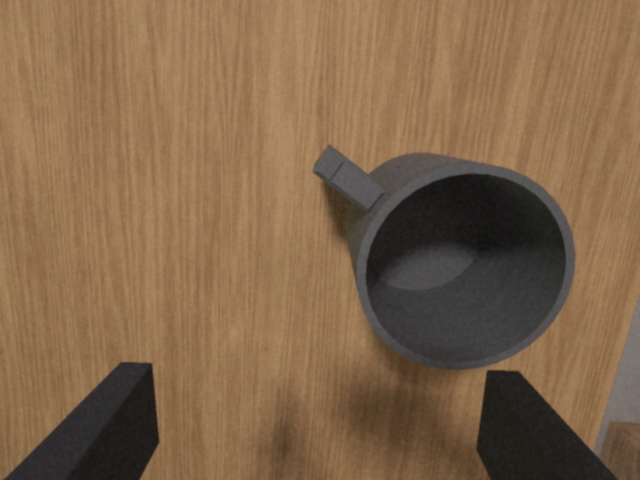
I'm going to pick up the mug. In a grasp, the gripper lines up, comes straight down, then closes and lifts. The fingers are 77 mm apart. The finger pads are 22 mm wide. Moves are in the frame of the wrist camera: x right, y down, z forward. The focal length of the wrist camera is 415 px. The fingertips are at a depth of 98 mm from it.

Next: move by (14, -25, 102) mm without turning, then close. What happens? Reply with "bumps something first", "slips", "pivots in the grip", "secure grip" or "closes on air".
secure grip
